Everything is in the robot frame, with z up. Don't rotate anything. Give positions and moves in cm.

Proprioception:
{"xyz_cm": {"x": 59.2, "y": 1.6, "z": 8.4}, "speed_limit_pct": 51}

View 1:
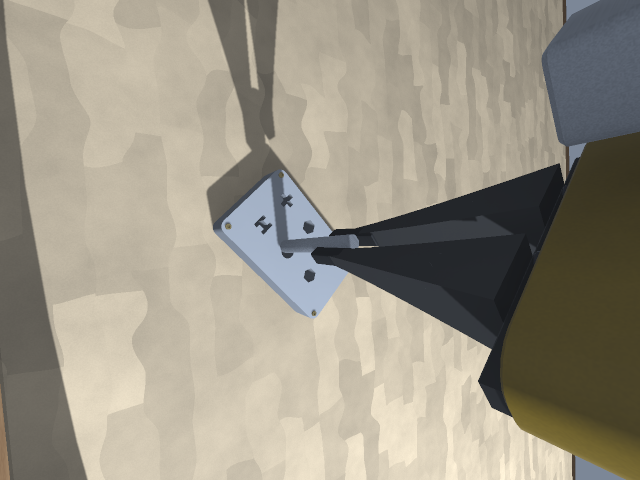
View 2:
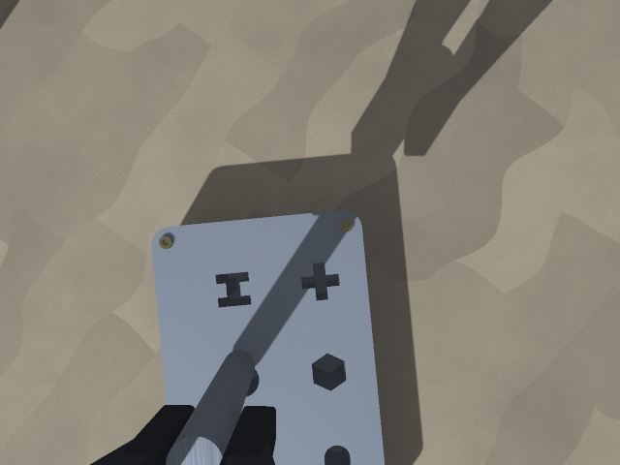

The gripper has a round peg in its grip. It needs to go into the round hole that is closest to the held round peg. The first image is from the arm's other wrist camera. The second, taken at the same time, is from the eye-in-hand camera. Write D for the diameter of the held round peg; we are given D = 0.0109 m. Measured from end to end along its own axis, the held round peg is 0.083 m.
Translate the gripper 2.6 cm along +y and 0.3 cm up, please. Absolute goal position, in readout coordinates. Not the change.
{"x": 59.2, "y": 4.2, "z": 8.7}

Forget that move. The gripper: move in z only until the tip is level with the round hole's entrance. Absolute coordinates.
{"x": 59.2, "y": 1.6, "z": 8.0}
